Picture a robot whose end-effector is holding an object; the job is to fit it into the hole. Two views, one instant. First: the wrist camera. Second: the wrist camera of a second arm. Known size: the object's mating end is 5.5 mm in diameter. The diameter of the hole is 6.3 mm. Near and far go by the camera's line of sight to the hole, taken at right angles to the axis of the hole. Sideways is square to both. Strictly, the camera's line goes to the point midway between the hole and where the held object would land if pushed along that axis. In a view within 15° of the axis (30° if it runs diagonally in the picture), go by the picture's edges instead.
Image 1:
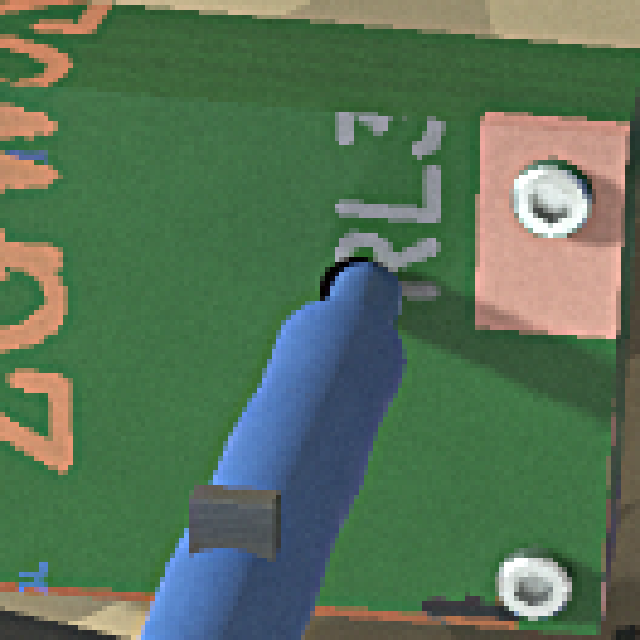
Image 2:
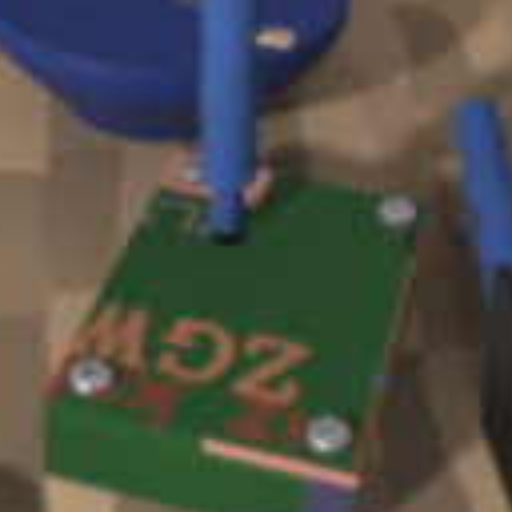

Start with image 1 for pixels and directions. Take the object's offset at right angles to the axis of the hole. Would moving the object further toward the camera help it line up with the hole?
No
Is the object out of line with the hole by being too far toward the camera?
Yes
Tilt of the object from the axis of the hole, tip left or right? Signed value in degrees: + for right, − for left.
1.7
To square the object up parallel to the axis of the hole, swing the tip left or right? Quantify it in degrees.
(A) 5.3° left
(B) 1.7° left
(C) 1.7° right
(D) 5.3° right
B
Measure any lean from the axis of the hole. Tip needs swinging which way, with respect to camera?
Toward the camera.
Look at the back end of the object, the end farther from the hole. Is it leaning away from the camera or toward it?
Toward it
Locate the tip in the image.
(368, 292)
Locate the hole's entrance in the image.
(360, 292)
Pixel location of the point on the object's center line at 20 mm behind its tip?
(313, 420)
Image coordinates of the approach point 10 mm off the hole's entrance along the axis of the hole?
(336, 358)
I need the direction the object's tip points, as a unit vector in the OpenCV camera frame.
[0.00, -0.40, 0.92]
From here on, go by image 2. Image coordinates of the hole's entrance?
(230, 234)
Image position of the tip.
(227, 224)
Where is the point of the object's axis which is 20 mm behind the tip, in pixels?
(229, 125)
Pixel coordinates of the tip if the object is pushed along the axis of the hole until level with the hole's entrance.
(226, 230)
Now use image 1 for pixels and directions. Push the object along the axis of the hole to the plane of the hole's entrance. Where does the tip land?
(371, 284)
